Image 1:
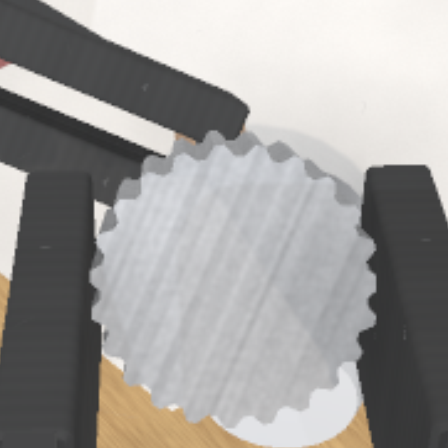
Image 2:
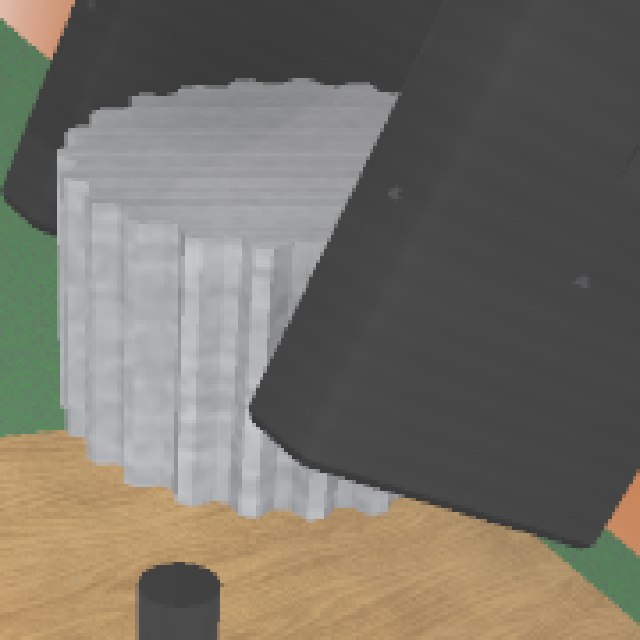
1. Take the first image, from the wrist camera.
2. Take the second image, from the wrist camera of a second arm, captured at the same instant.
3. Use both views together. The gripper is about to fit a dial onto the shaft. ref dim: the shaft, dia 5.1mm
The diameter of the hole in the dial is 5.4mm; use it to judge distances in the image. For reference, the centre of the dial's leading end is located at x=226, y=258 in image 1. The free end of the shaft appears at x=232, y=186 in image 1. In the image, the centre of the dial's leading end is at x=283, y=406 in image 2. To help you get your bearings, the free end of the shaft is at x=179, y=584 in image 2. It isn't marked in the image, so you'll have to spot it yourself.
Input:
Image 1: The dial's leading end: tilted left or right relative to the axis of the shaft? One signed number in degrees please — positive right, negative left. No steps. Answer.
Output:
0

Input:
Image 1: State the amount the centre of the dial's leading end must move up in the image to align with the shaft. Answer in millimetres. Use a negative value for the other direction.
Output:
6

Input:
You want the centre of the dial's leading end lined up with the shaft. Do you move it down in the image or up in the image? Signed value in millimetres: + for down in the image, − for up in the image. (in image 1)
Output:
-6
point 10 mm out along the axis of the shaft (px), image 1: x=238, y=199
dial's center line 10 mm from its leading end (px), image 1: x=232, y=279
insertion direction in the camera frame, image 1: [-0.02, -0.19, 0.98]
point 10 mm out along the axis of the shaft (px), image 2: x=184, y=435
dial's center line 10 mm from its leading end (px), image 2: x=296, y=235
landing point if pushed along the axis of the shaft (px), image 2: x=271, y=573
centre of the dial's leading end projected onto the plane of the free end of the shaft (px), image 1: x=221, y=238

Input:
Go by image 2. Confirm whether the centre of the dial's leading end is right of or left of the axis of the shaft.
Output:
right

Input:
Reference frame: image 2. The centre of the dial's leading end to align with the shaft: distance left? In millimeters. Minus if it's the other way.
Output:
6
